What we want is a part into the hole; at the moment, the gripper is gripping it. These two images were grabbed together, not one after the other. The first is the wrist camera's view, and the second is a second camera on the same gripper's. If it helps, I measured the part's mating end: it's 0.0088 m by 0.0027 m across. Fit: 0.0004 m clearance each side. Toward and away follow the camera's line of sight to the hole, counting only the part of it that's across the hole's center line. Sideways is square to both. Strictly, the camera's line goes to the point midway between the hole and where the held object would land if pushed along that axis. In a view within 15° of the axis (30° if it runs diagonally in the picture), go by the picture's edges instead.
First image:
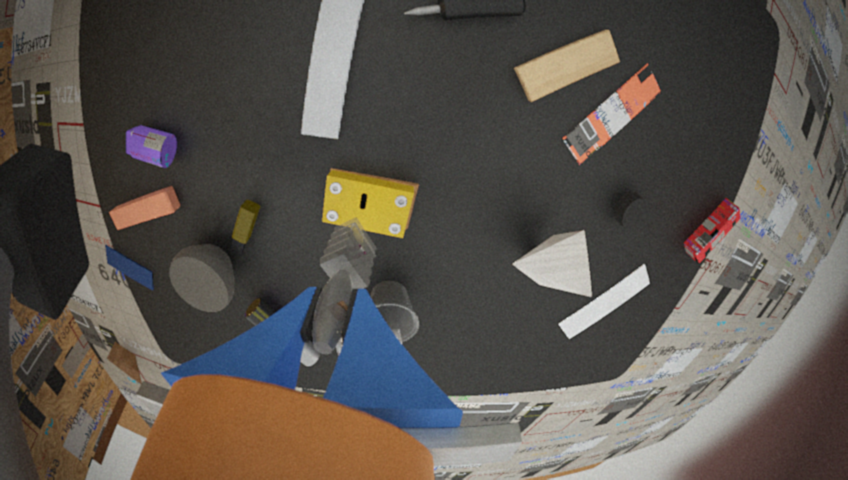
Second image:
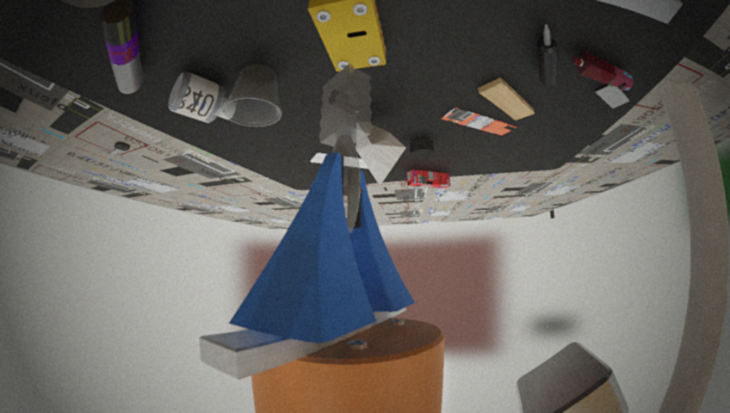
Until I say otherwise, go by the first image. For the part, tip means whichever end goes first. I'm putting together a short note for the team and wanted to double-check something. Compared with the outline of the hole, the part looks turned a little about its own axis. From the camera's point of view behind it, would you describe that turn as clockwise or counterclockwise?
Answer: Counterclockwise

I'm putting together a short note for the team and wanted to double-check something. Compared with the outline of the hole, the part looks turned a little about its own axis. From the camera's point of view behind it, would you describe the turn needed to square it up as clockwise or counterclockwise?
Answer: Clockwise

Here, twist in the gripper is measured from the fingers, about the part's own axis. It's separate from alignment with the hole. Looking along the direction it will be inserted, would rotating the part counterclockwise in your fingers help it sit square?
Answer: No

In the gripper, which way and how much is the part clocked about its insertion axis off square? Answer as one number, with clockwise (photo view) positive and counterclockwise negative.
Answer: -26°

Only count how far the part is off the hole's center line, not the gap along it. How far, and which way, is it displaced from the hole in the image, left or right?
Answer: 2.3 mm right

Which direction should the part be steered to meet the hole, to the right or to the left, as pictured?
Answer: It should be steered to the left.

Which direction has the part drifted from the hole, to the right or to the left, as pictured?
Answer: It has drifted to the right.

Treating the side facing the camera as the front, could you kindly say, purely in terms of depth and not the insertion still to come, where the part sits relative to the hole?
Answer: Behind it
